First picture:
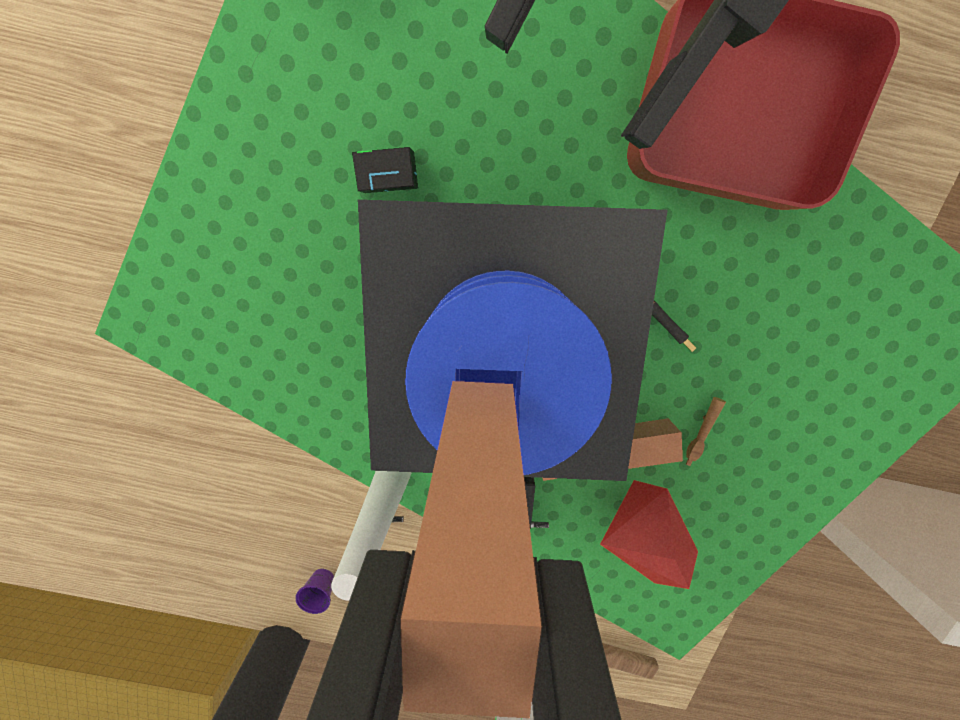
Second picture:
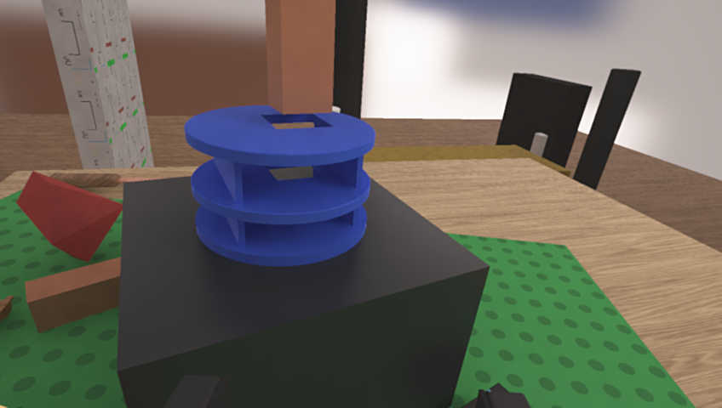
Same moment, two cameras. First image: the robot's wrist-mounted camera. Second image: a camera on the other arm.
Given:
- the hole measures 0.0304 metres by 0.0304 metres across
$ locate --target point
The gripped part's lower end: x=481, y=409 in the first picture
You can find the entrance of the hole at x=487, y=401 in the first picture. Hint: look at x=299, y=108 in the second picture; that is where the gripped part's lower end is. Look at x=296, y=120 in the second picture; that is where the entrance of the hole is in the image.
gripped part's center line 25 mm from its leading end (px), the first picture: x=479, y=438
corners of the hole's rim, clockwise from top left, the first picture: x=455, y=368, x=522, y=371, x=518, y=431, x=454, y=429
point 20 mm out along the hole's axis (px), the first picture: x=487, y=419
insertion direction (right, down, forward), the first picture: [0.02, -0.30, 0.96]
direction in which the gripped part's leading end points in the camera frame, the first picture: [0.02, -0.34, 0.94]
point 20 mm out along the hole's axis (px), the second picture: x=296, y=82
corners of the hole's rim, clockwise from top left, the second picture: x=260, y=114, x=312, y=113, x=333, y=126, x=276, y=129
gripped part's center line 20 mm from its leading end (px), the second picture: x=299, y=69
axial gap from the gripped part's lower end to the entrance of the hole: 5.7 mm
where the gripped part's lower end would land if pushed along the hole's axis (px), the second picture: x=299, y=119
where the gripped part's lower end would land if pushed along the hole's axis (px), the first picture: x=481, y=404
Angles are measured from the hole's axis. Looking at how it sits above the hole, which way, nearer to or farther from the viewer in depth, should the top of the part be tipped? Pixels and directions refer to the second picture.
Toward the viewer
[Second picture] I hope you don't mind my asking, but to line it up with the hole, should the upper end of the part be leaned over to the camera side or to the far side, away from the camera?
Camera side
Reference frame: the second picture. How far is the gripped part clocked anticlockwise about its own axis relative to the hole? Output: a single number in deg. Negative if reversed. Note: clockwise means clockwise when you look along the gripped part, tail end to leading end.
-1
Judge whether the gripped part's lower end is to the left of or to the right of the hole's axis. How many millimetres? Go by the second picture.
right, 1.9 mm
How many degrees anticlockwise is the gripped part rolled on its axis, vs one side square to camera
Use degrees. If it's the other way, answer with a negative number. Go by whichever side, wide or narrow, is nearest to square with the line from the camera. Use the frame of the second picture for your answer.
19
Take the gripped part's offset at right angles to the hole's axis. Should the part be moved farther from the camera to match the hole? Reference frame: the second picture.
No
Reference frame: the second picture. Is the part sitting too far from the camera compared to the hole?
Yes
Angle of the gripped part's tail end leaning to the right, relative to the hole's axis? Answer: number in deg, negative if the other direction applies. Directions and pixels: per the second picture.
-1
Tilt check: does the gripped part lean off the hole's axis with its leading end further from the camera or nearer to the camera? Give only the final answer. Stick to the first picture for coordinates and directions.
nearer
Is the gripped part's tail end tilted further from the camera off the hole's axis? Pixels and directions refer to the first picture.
yes
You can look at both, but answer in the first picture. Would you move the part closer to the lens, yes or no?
Yes
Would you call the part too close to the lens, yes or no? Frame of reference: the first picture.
No
